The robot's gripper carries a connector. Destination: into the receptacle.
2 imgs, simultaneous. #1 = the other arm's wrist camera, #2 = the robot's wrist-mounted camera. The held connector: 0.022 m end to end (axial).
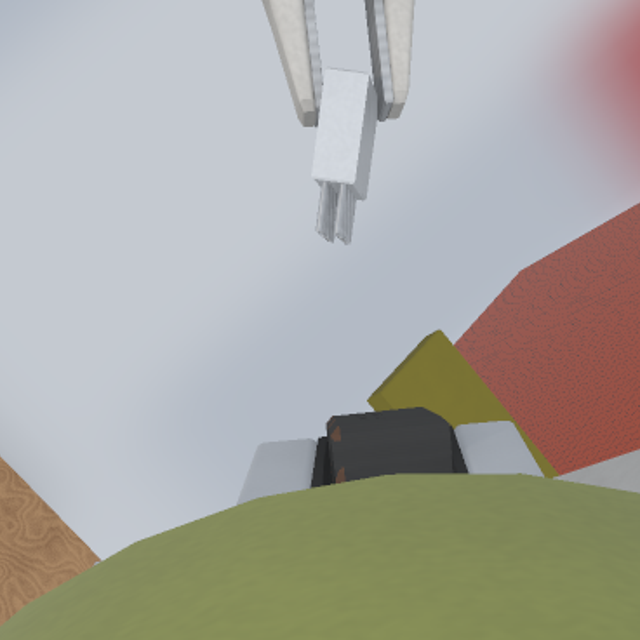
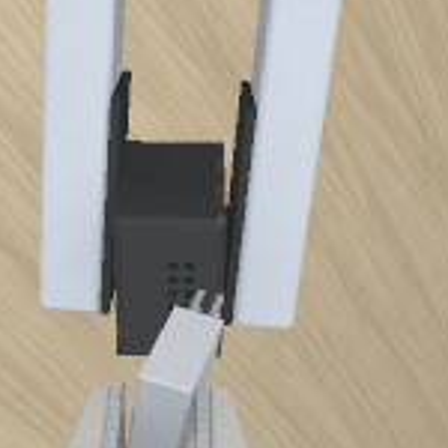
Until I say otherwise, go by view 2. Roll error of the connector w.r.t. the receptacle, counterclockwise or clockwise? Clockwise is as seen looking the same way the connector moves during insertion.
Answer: Clockwise
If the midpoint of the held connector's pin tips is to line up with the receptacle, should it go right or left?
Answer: Left
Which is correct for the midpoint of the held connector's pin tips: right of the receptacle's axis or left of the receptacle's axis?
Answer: Right
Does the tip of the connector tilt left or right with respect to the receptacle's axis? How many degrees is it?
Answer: Right, 14 deg
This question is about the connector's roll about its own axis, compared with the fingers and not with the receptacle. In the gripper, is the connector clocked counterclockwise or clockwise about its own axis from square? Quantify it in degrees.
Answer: Clockwise, 9 deg
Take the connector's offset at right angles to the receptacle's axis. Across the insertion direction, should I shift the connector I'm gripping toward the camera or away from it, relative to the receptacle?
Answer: I should shift it away from the camera.
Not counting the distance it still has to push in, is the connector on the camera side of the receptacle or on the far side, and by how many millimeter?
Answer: On the camera side, 11.3 mm.
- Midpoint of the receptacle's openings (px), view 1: (370, 416)
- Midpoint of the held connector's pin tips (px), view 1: (333, 238)
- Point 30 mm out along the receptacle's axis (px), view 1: (349, 223)
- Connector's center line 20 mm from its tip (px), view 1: (352, 97)
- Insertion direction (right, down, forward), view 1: [0.10, 0.98, 0.14]
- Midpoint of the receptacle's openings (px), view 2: (180, 301)
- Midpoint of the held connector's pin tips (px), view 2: (201, 335)
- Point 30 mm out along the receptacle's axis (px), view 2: (175, 417)
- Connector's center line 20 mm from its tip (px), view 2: (159, 429)
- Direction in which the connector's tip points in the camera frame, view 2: [0.26, -0.55, 0.79]
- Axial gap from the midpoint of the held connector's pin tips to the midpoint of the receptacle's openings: 27.1 mm
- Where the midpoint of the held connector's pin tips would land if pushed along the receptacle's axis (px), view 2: (202, 238)
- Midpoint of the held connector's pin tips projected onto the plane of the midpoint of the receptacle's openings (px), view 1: (353, 423)
